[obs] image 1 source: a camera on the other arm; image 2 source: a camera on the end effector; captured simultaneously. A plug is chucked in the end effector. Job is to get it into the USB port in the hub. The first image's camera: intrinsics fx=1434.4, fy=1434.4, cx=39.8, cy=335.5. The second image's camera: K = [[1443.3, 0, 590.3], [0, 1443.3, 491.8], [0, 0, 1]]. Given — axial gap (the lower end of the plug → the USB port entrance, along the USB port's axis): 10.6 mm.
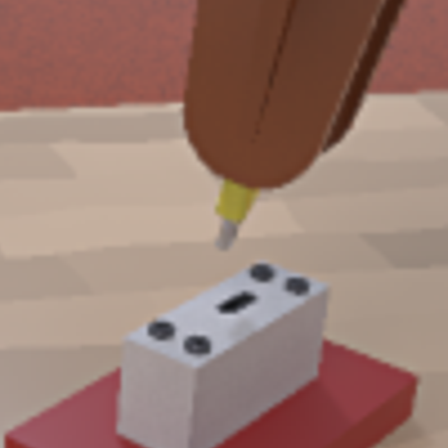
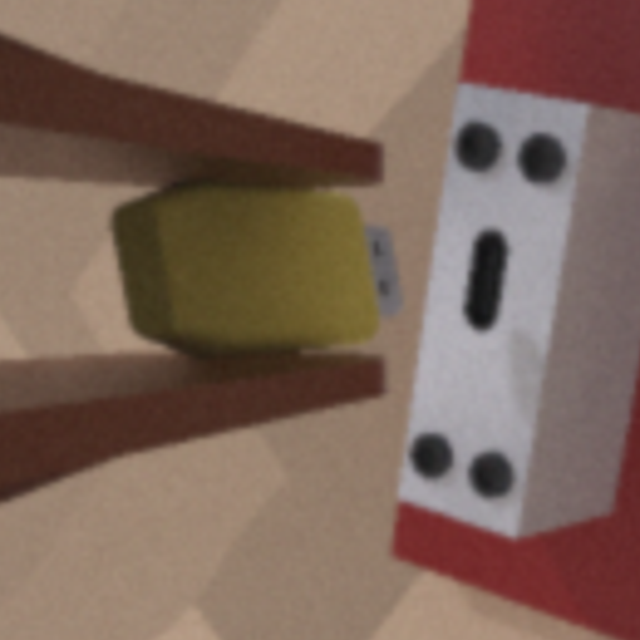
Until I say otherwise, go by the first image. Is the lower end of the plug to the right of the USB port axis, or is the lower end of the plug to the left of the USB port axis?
Left
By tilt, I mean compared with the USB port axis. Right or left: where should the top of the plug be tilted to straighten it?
left
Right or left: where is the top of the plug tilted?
right
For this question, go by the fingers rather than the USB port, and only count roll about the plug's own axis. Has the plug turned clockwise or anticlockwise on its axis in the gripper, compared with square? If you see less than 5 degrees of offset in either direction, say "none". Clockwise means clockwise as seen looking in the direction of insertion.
Anticlockwise
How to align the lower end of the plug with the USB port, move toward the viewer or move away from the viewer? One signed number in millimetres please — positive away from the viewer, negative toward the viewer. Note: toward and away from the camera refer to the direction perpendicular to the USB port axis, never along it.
-2.0
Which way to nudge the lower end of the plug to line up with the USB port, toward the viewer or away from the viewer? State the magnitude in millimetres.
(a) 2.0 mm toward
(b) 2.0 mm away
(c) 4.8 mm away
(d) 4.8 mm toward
a
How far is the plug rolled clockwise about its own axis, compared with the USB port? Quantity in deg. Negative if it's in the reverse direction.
-21
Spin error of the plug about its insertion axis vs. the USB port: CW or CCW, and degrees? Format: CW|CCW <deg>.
CCW 21
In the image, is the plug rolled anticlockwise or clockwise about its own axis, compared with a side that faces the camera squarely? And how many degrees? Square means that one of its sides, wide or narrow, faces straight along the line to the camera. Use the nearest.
Unclear from this view: somewhere between 15 degrees clockwise and 29 degrees anticlockwise. I'd look again from closer, or from another side.
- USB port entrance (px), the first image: [237, 303]
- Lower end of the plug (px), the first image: [226, 241]
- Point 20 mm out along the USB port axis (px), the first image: [249, 196]
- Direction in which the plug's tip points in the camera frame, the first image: [-0.17, 0.82, 0.54]
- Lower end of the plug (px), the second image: [386, 271]
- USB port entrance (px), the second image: [485, 280]
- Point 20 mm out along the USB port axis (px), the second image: [350, 280]
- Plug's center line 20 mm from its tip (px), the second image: [258, 270]
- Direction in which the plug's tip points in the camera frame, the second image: [0.37, -0.14, 0.92]
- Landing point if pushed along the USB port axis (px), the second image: [455, 271]
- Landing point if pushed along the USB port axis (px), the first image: [220, 296]
